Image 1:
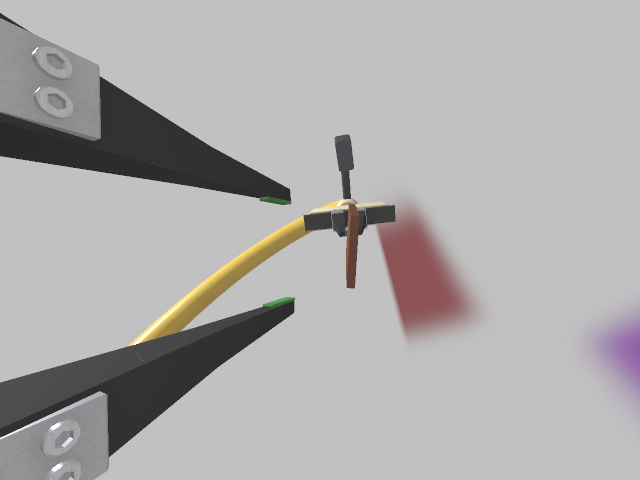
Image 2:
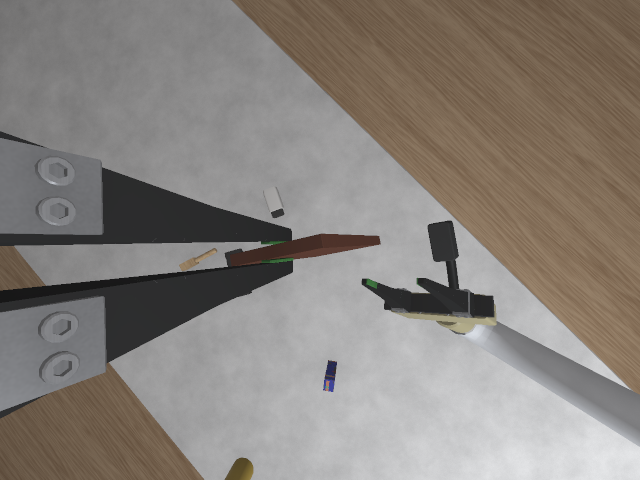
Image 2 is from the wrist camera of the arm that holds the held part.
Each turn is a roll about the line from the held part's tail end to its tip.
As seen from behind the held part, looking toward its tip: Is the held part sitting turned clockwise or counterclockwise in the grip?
Counterclockwise

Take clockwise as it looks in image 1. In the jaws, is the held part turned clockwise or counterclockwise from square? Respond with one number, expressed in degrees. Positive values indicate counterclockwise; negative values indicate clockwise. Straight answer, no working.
-9

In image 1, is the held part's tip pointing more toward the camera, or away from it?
Toward
